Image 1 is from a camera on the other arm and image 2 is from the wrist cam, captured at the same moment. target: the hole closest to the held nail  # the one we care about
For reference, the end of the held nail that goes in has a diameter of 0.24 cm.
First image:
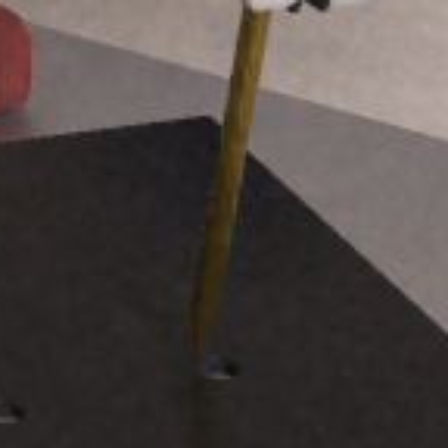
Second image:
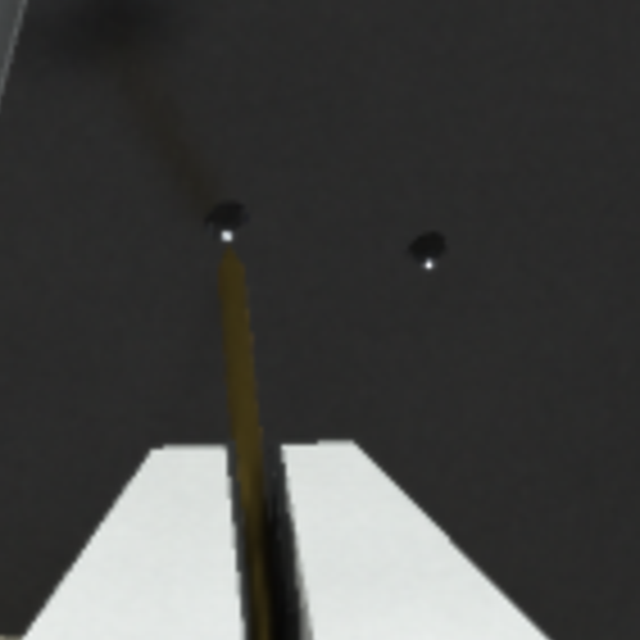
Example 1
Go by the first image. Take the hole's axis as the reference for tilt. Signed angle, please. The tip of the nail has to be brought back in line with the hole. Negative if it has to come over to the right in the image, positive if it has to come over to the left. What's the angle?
-7°
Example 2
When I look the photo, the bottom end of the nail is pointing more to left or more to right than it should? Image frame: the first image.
left
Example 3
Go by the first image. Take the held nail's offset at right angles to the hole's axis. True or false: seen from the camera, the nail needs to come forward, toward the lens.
True
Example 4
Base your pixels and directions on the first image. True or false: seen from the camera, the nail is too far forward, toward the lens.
False
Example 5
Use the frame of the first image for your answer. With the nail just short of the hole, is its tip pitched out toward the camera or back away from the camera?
Out toward the camera
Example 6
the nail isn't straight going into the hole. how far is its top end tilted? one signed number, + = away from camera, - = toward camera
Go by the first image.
+4°
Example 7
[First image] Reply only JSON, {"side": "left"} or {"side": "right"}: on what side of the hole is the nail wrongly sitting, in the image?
{"side": "left"}
